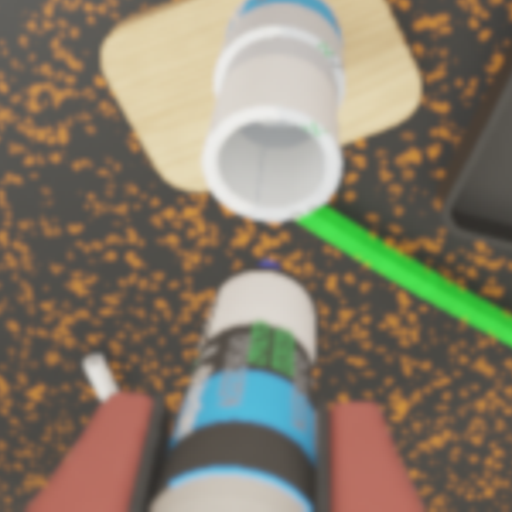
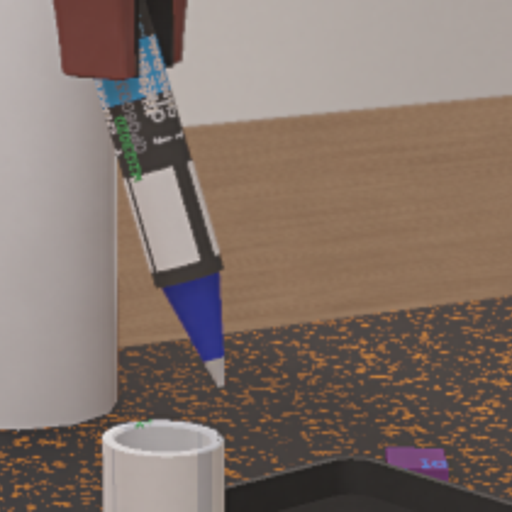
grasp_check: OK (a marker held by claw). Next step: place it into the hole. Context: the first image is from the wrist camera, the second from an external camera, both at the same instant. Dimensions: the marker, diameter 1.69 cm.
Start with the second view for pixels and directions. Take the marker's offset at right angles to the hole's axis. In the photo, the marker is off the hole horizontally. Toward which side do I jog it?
The left side
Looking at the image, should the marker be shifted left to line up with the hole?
Yes
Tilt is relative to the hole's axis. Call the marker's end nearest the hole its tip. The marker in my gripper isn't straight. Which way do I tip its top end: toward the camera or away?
Toward the camera.
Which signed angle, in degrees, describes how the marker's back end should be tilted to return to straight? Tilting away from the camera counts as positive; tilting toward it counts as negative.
-9°
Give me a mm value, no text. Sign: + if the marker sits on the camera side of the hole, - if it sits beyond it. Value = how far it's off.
6.5
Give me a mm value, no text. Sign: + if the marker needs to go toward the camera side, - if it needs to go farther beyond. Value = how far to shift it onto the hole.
-6.5
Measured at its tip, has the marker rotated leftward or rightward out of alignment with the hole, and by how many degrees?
Rightward, 16°
